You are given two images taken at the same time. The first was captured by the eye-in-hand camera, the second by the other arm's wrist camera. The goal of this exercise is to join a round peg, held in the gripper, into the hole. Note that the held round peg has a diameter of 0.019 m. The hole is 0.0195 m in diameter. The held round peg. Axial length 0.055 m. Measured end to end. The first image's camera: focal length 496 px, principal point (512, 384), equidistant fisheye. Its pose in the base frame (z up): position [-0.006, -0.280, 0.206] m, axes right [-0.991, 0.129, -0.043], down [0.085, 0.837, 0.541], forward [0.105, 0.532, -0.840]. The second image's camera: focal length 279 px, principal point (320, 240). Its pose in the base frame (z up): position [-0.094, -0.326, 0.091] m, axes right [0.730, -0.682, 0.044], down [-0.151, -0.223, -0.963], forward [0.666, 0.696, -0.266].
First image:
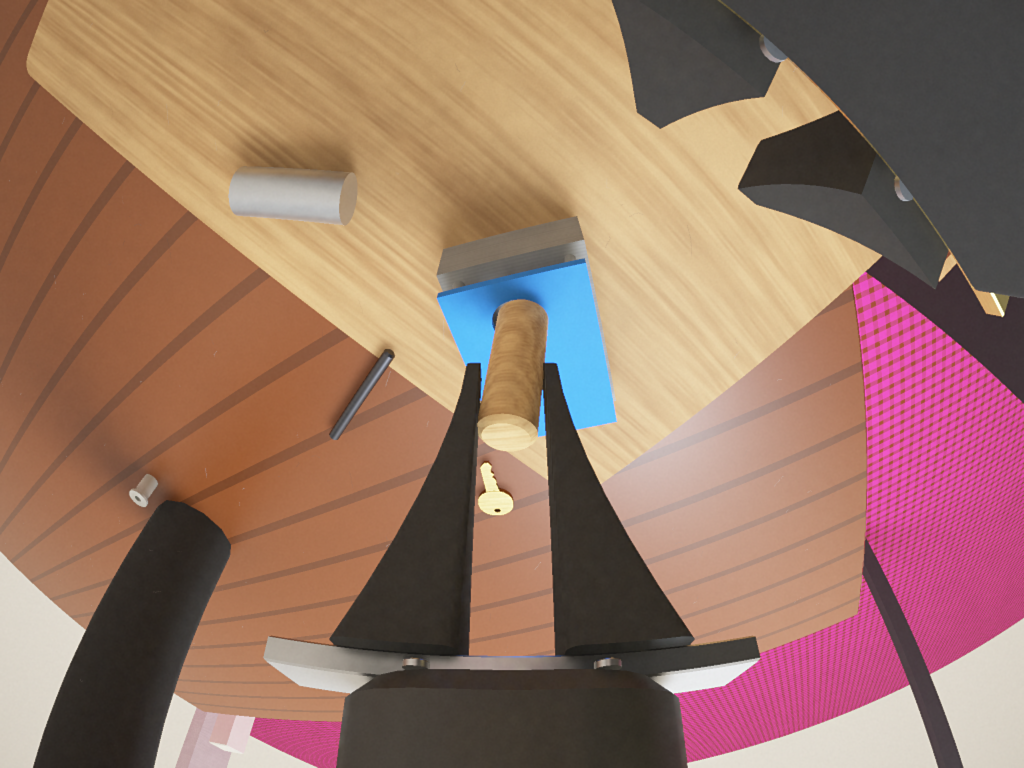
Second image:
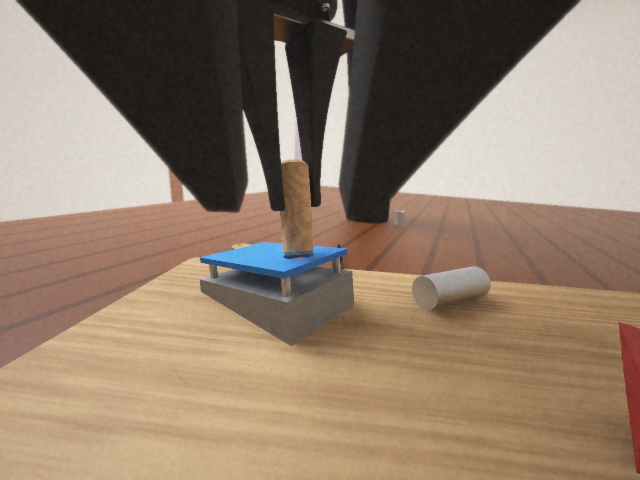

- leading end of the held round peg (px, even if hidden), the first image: (523, 315)
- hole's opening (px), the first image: (517, 321)
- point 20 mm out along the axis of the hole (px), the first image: (517, 354)
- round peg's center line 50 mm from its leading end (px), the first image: (508, 424)
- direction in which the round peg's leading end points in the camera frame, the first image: [0.11, -0.76, 0.64]
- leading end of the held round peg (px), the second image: (298, 254)
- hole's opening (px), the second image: (299, 255)
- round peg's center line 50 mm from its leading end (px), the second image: (292, 171)
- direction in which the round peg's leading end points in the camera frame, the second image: [0.07, 1.00, -0.01]
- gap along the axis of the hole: 1.5 mm
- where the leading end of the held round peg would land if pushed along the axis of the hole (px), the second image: (298, 256)
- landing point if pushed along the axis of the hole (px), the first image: (523, 313)

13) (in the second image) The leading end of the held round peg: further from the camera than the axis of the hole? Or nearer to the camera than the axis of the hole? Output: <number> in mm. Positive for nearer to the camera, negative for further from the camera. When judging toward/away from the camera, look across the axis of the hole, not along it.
4.4

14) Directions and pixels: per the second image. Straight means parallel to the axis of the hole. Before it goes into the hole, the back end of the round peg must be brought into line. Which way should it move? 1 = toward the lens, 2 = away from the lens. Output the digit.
1

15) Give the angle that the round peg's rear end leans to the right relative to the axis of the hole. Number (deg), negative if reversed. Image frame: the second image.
1.5

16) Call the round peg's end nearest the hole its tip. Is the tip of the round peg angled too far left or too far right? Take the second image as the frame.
Too far left

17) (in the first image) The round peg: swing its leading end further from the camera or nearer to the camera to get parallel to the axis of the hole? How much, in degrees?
further, 7.9°

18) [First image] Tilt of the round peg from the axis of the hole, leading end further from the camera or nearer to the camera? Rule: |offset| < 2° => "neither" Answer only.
nearer

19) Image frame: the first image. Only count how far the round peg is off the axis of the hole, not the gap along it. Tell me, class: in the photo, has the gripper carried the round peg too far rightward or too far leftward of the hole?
It has carried it too far rightward.
